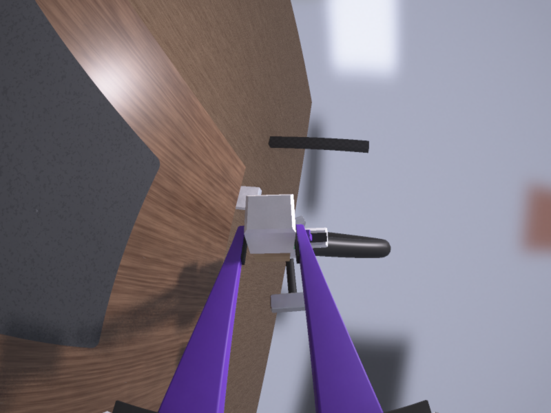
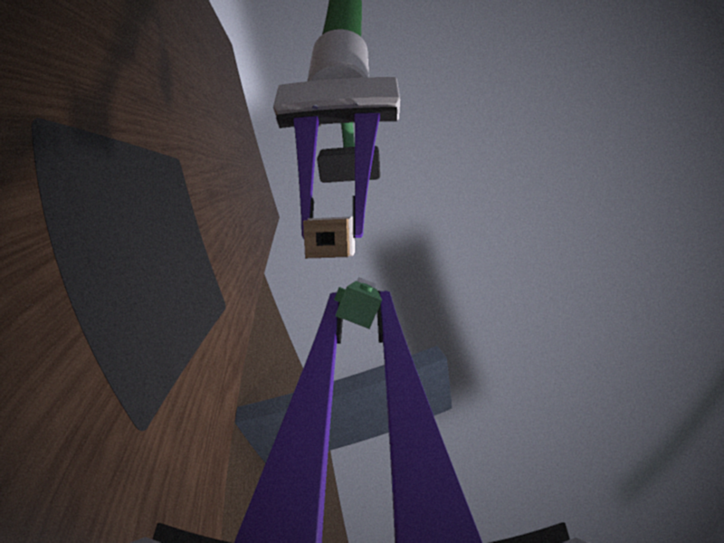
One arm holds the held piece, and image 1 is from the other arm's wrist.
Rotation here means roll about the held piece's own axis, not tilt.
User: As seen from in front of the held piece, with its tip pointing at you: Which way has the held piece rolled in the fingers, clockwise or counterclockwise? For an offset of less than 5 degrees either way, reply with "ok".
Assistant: counterclockwise
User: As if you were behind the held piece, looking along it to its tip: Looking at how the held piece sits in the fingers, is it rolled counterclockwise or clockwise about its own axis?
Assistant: clockwise
